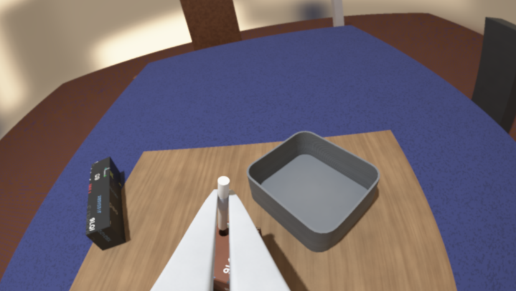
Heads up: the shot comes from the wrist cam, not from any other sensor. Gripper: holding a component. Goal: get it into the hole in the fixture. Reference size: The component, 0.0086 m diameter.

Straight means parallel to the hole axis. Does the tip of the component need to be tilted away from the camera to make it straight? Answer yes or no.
no
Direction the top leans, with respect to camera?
Toward the camera.
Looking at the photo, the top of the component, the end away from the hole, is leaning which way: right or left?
right
